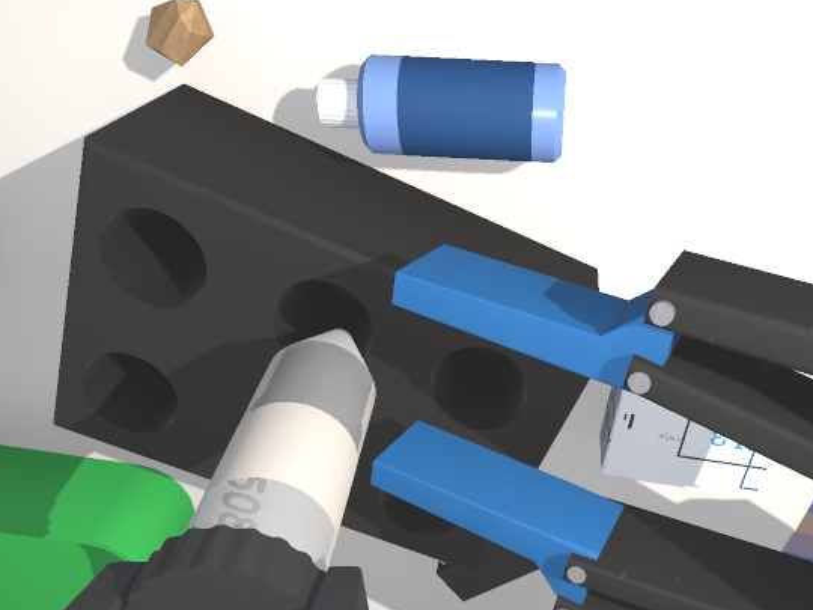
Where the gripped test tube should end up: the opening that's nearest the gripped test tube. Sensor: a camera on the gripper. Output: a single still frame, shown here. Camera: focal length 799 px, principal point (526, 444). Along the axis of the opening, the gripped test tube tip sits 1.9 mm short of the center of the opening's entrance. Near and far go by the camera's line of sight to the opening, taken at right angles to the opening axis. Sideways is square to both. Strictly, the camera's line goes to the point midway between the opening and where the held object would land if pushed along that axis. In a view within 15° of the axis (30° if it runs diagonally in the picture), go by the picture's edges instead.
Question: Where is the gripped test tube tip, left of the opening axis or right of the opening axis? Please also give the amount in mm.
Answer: Right, 5 mm

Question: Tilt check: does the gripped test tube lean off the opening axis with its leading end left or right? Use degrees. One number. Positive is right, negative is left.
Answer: -3

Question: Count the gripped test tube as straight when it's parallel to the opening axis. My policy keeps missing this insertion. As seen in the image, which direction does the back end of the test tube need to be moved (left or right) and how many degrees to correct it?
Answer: Left, 3 degrees
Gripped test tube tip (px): (339, 339)
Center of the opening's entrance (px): (322, 327)
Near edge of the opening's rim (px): (343, 288)
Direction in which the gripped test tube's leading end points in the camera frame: [0.00, -0.60, 0.80]
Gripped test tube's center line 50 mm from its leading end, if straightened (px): (283, 450)
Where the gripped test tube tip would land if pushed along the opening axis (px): (341, 336)
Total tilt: 3 degrees
